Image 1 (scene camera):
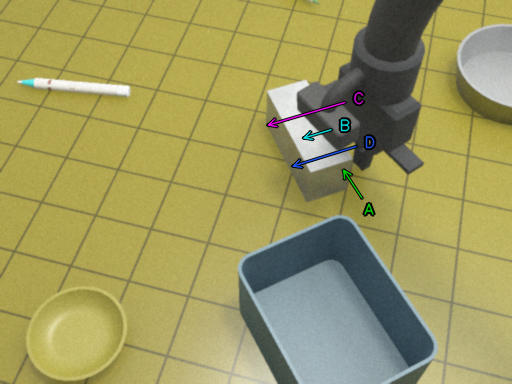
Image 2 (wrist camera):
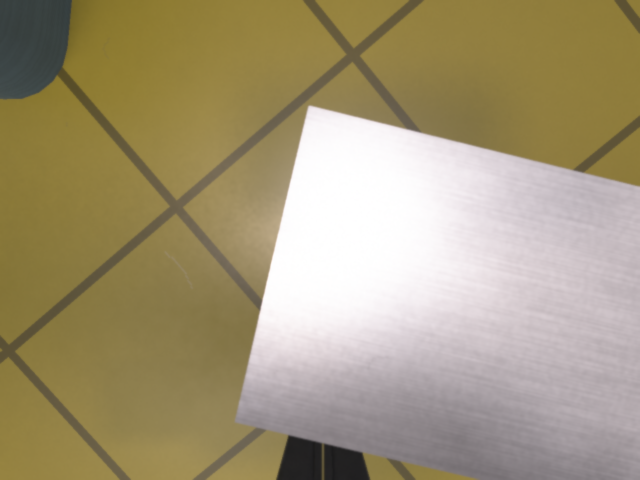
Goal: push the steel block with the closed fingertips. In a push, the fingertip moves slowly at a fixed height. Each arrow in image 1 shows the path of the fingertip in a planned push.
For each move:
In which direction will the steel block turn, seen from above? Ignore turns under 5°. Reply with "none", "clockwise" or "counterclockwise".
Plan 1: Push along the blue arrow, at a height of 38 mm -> clockwise
